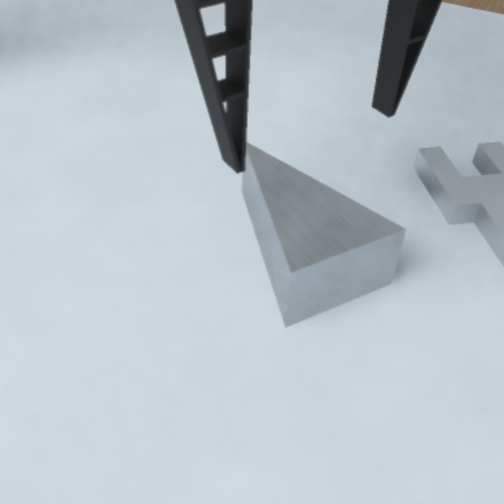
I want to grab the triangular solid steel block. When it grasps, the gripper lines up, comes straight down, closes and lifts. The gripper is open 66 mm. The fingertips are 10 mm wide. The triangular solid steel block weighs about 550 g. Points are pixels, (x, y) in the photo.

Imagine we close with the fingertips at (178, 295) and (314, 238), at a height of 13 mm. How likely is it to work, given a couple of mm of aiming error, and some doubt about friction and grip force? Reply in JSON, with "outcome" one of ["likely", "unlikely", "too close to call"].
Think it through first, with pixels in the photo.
Way in: a finger hits the triangular solid steel block at (331, 209).
Answer: {"outcome": "unlikely"}
